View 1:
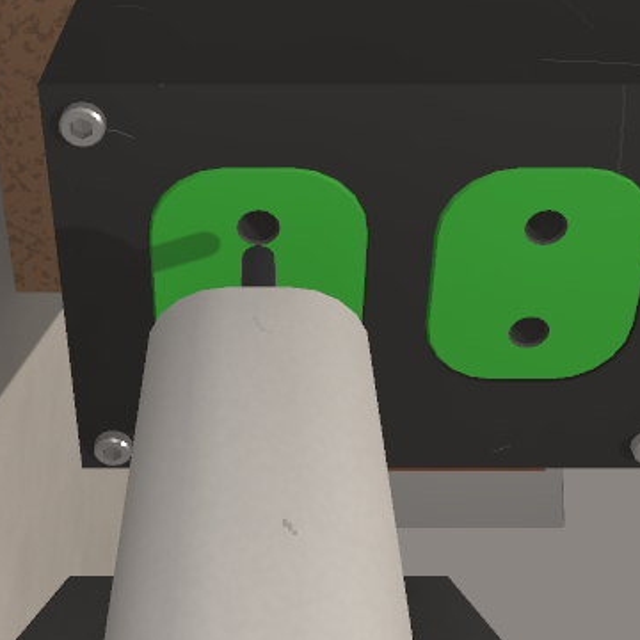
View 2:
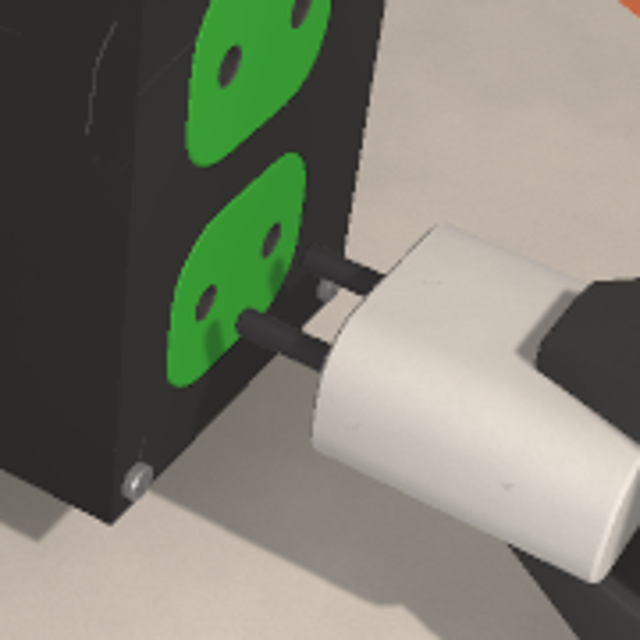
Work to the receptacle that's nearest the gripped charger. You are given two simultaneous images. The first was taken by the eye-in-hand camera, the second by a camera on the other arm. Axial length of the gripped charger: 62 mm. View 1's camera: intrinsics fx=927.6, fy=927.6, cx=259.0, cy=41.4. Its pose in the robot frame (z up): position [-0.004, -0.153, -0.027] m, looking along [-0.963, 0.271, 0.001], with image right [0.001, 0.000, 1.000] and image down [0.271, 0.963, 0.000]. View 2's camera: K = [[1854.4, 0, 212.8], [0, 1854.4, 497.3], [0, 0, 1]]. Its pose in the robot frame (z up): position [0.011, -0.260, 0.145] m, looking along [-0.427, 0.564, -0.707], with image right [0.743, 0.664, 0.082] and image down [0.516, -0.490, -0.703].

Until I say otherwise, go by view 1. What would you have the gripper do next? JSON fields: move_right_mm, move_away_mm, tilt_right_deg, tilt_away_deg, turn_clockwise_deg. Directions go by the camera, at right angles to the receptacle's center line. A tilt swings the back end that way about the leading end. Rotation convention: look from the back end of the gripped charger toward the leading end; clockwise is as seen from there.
{"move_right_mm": 0.0, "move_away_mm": 0.0, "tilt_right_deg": 0, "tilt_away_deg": 0, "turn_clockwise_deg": 0}
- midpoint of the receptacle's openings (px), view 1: (258, 281)
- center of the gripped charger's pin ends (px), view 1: (258, 311)
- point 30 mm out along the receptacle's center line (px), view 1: (258, 456)
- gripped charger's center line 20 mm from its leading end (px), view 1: (258, 428)
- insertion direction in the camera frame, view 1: [0.00, -0.43, 0.90]
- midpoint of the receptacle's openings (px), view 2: (239, 271)
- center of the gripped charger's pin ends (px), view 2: (274, 286)
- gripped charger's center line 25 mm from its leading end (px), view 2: (422, 354)
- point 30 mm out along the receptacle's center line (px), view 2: (415, 350)
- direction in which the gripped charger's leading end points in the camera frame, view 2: [-0.84, -0.43, 0.33]
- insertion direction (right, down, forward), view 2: [-0.85, -0.42, 0.32]
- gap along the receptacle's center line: 6 mm
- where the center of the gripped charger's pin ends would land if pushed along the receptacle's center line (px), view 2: (239, 271)
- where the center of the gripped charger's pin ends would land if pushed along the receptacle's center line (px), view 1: (258, 281)
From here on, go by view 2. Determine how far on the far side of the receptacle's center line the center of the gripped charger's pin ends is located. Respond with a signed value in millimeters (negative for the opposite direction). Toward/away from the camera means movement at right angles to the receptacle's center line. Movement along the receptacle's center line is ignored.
0
